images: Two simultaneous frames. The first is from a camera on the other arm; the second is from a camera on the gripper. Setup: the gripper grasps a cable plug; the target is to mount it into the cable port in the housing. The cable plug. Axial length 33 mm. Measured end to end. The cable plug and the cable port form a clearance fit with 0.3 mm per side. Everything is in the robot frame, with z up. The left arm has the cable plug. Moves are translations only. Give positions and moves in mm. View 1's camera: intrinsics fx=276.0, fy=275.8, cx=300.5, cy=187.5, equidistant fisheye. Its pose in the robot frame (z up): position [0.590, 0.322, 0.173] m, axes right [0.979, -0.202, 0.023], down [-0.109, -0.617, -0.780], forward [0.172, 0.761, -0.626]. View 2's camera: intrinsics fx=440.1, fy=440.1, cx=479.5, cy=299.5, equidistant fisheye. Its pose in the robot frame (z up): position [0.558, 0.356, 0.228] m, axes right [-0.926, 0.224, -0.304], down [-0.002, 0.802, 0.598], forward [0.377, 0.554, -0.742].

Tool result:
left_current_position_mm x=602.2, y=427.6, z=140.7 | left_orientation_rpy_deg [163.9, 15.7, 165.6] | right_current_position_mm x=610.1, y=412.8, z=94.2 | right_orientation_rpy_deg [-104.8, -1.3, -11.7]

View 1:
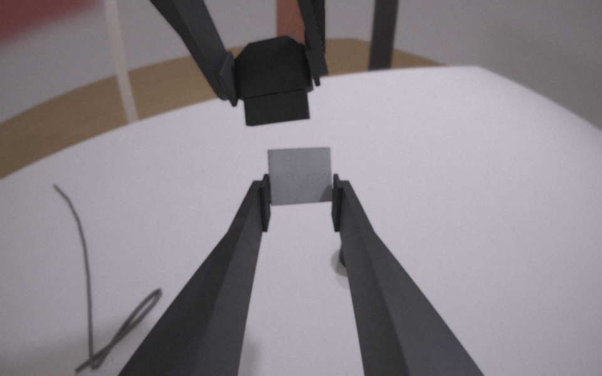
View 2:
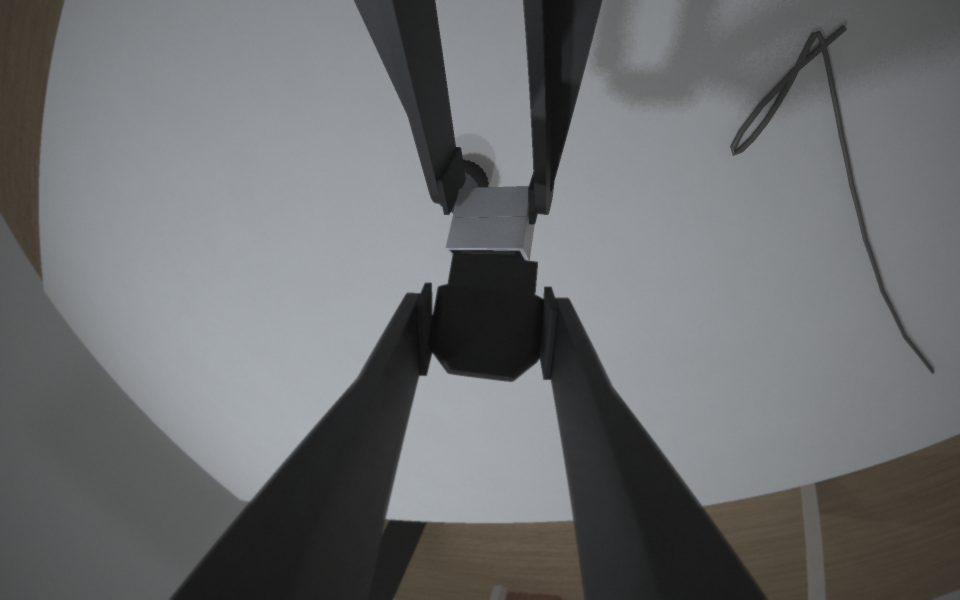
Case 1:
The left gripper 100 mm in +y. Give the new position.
x=602.2, y=527.6, z=140.7
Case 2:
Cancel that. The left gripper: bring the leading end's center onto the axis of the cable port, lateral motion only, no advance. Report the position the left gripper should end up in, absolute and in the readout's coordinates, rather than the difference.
x=612.3, y=440.7, z=131.8
